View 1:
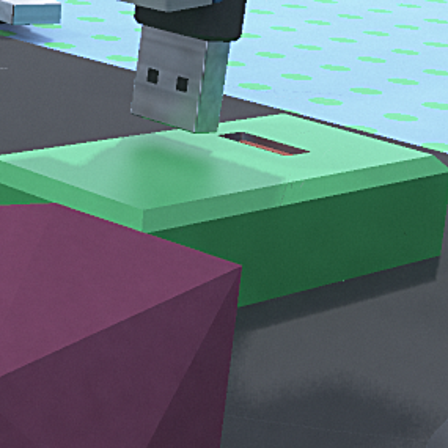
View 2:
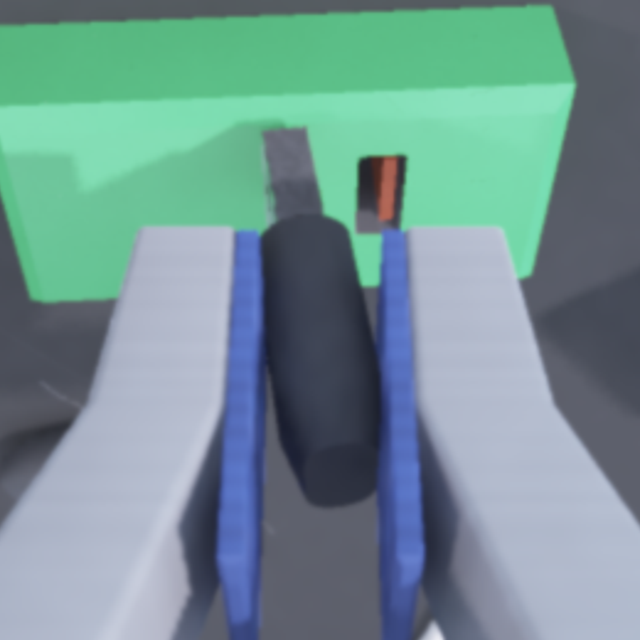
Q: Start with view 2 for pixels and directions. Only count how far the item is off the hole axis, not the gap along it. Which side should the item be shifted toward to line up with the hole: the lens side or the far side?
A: the far side
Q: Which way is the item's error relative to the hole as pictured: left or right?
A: Left
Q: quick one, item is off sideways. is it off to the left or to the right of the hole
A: to the left
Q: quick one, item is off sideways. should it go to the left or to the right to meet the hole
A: to the right
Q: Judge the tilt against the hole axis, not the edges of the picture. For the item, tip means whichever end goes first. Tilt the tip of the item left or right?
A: Right
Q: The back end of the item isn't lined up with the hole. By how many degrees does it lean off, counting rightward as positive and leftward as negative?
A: +5°
